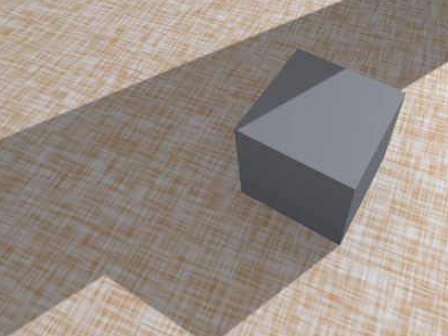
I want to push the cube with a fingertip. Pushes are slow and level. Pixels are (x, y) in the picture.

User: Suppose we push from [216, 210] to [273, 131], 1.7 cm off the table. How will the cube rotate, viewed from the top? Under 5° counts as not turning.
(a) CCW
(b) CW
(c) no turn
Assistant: b
